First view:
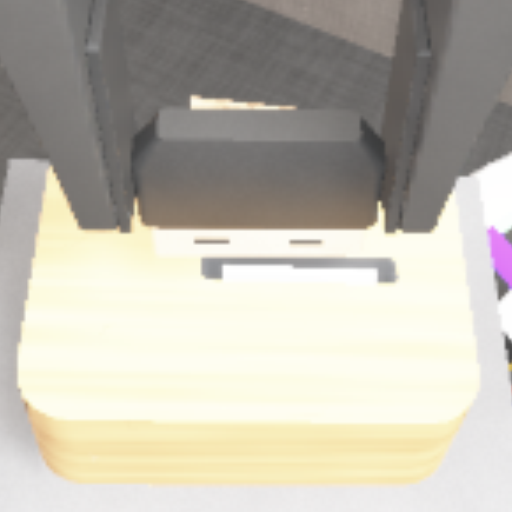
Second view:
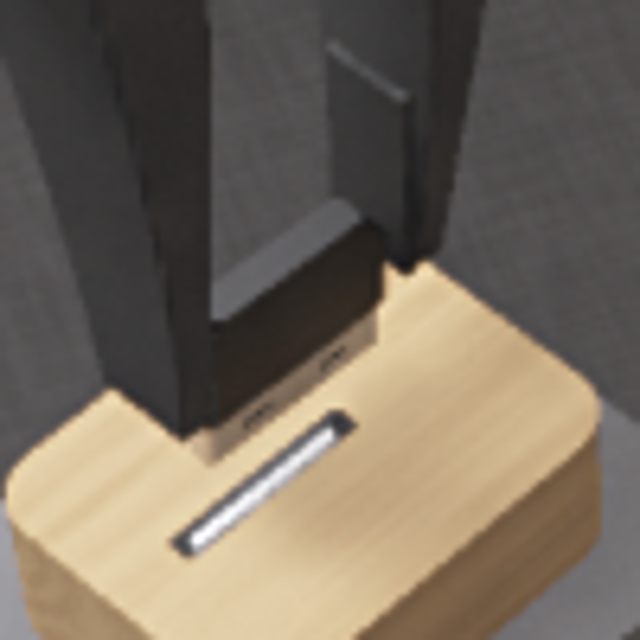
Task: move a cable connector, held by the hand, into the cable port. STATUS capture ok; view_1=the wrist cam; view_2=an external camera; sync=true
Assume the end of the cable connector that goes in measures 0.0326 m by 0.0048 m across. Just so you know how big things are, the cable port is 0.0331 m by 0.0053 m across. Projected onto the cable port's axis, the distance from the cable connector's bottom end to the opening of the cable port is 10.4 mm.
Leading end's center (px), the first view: [259, 244]
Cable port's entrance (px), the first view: [300, 268]
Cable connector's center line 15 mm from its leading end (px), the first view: [259, 186]
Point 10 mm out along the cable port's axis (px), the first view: [305, 234]
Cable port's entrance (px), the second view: [263, 483]
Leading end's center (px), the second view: [284, 396]
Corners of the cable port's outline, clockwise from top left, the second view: [163, 543], [335, 404], [361, 424], [189, 564]
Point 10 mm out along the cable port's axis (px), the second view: [258, 438]
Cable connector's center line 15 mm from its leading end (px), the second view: [281, 324]
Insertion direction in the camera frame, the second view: [0.01, 0.67, 0.75]
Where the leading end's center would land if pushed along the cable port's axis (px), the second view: [290, 442]
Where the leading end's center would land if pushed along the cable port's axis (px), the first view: [255, 279]
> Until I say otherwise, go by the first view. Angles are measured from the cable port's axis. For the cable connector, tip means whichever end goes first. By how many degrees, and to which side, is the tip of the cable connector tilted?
3° to the right
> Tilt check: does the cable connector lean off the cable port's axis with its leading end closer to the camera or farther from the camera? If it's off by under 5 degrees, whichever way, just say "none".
none
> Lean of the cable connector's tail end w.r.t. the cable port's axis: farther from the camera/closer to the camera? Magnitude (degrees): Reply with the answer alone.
0 degrees
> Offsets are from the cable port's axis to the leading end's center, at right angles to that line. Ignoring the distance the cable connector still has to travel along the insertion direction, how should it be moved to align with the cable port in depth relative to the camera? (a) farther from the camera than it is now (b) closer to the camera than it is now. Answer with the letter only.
a
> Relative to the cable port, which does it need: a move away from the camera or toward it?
away
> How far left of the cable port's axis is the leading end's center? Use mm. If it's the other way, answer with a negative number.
7.2
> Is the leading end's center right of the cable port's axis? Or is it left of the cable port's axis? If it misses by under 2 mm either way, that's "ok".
Left
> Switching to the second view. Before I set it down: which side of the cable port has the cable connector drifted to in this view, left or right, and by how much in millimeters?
Right, 4.3 millimeters
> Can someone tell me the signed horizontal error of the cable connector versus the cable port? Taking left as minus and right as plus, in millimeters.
+4.3 mm
